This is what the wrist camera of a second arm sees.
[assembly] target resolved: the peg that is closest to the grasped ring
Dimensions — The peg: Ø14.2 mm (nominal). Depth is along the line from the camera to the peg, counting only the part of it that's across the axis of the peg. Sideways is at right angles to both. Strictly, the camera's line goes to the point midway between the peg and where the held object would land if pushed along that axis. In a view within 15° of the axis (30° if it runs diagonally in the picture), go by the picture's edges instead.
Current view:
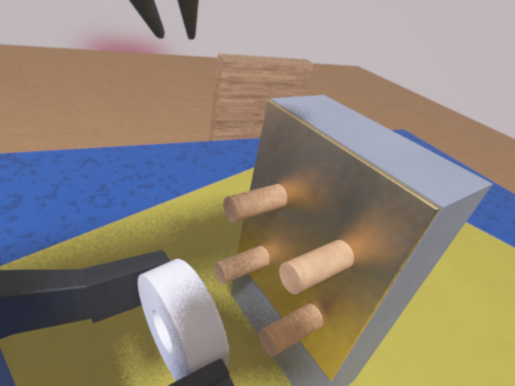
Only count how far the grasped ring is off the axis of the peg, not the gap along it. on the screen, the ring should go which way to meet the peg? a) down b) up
a
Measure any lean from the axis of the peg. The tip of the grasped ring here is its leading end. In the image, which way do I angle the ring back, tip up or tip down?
Tip down
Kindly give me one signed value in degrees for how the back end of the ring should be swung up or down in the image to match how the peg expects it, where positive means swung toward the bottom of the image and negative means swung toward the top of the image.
-5°
